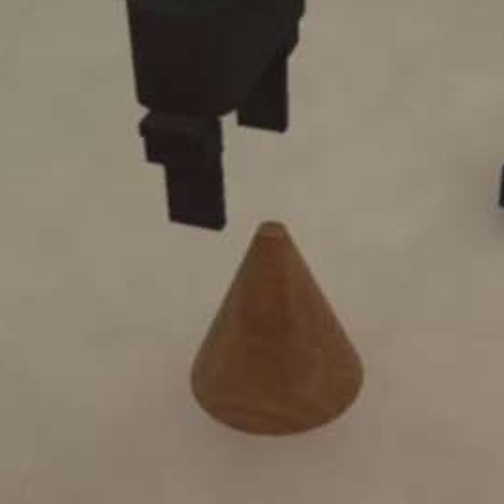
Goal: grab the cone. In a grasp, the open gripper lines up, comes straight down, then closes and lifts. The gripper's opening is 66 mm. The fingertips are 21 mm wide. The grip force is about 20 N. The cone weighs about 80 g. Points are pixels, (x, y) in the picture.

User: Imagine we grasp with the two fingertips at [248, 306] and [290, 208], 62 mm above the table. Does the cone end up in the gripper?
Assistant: Yes.
